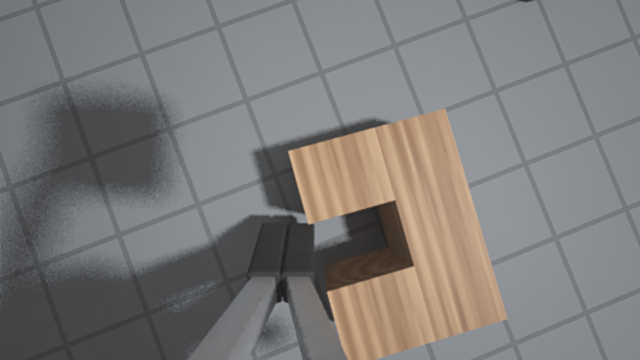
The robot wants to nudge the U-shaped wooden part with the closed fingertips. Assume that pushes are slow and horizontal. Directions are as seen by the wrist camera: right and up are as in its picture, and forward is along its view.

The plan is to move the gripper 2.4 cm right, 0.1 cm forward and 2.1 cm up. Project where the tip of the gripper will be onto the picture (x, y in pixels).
(347, 183)

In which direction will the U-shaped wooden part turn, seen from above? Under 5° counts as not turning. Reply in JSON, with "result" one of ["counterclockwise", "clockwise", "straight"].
{"result": "clockwise"}
